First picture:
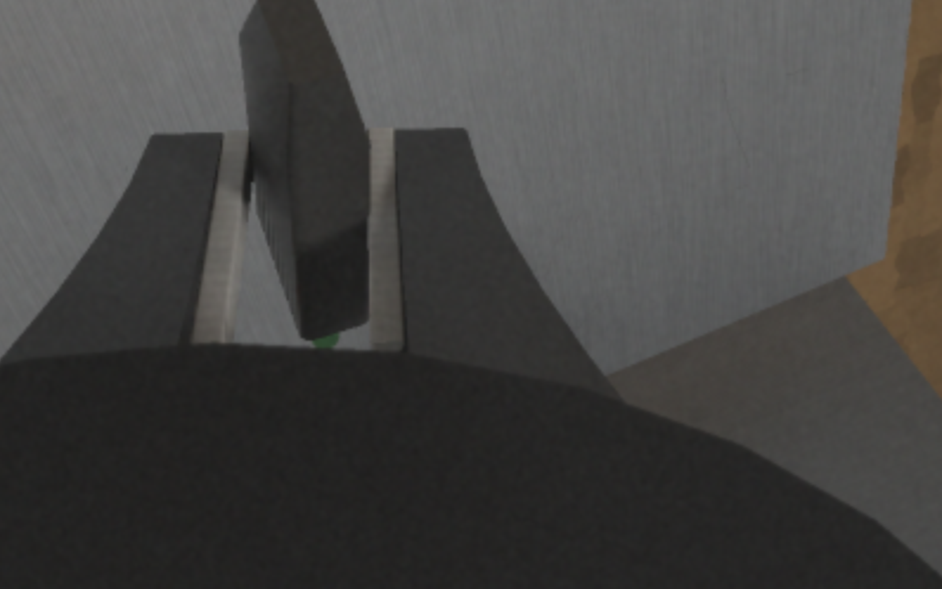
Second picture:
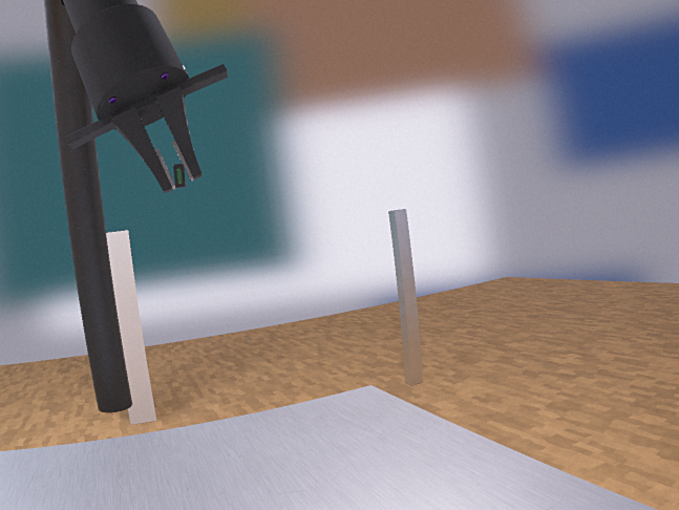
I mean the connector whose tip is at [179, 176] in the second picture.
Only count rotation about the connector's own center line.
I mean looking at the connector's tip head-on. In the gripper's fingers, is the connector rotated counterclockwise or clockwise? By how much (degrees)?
clockwise, 18°

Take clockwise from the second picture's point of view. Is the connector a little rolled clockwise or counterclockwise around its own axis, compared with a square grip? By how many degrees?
clockwise, 18°

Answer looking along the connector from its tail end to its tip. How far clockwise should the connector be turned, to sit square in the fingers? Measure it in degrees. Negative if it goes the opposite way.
+18

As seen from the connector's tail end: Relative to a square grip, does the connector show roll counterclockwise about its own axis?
yes
